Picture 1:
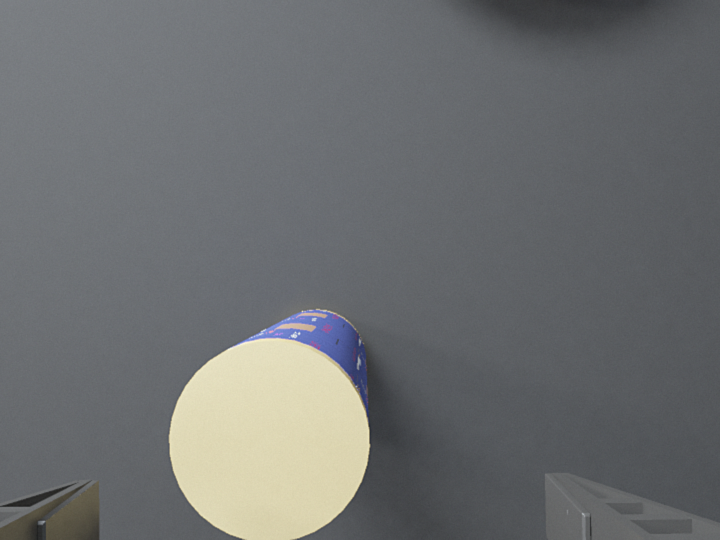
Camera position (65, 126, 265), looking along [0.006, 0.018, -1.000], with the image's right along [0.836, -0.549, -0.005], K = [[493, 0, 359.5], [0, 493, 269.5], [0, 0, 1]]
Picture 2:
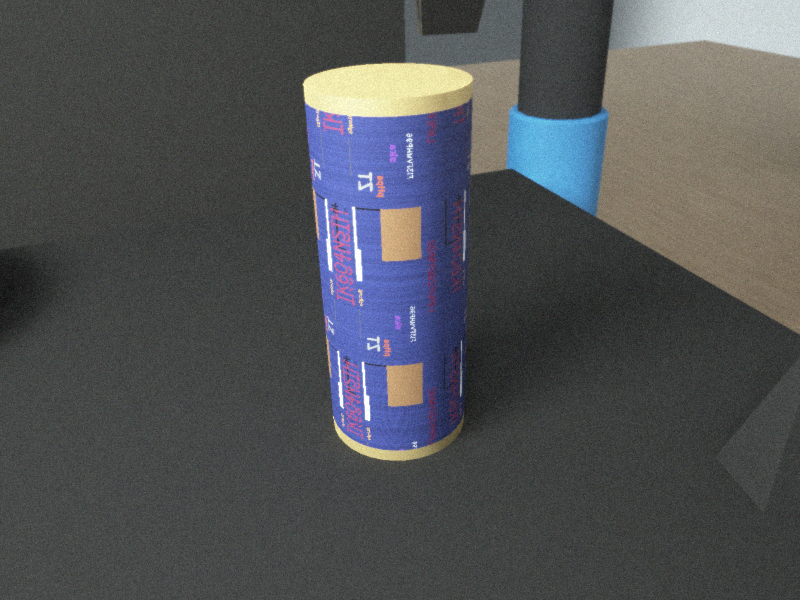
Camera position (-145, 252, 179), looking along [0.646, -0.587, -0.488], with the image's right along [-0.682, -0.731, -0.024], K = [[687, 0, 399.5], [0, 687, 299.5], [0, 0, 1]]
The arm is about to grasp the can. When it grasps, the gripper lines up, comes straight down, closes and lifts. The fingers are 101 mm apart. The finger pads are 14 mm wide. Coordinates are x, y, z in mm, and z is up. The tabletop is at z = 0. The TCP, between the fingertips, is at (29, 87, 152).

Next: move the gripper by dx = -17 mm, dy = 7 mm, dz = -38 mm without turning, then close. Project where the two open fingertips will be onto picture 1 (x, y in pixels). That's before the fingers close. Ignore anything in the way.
(109, 463) and (440, 458)

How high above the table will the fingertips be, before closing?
114 mm

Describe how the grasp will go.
It's held firmly, and lifts cleanly.

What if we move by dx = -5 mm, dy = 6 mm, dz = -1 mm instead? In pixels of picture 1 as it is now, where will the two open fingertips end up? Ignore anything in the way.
(67, 500) and (509, 494)
